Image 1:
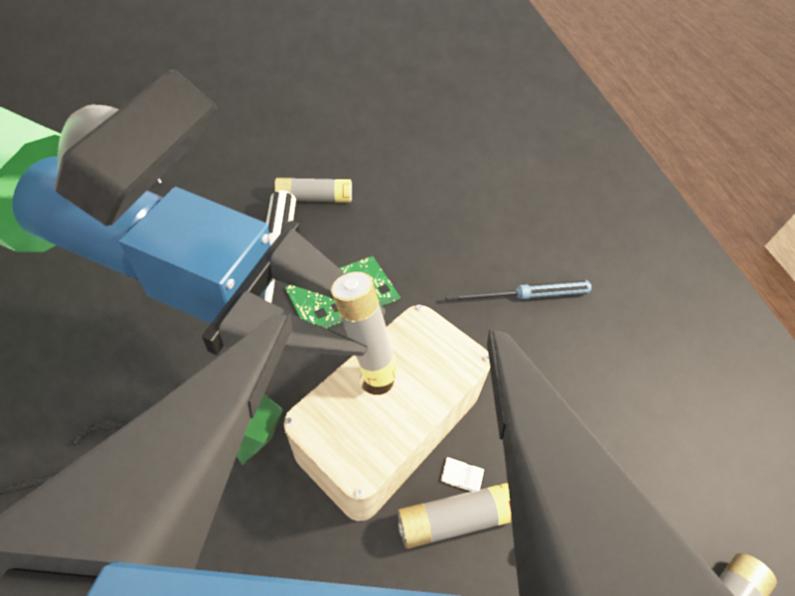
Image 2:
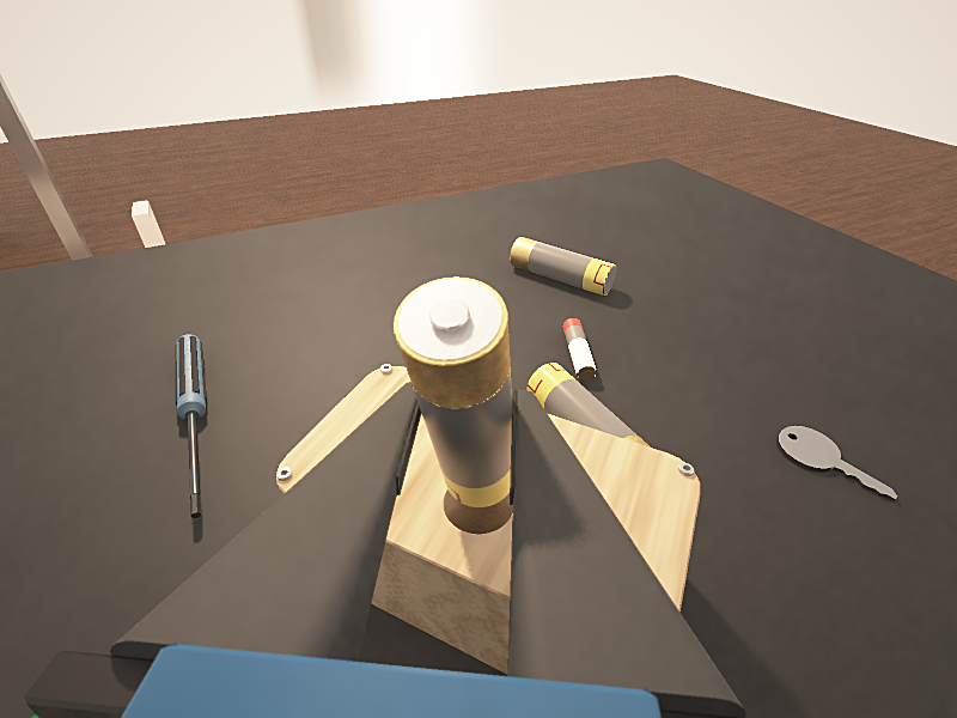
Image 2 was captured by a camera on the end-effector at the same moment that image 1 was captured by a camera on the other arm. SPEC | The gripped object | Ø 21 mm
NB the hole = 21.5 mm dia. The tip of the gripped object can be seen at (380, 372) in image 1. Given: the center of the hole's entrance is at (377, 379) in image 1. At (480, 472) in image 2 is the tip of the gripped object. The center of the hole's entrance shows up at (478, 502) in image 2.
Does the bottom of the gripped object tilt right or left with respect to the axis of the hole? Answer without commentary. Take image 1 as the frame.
right
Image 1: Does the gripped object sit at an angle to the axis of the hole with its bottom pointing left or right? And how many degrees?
right, 13°
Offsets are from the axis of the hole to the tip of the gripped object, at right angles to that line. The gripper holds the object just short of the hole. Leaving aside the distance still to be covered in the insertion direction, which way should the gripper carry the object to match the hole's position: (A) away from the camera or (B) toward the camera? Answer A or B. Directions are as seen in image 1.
A
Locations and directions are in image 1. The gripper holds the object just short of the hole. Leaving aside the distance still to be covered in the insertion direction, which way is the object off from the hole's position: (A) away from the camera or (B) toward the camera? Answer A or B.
B
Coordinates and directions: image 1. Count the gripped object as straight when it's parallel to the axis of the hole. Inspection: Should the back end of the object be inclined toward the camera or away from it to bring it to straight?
The back end should be inclined 10° toward the camera.
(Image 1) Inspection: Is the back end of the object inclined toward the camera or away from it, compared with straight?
The back end is inclined 10° away from the camera.
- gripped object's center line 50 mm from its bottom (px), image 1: (360, 313)
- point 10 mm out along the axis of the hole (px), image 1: (377, 371)
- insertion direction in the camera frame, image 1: [-0.05, 0.61, 0.79]
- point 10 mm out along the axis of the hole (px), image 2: (478, 481)
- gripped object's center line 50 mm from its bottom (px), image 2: (461, 377)
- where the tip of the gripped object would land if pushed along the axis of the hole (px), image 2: (479, 496)
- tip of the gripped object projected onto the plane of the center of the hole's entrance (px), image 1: (380, 381)
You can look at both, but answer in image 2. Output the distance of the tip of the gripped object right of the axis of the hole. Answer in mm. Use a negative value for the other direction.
0.4
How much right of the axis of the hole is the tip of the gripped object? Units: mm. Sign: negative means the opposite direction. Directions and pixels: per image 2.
0.4
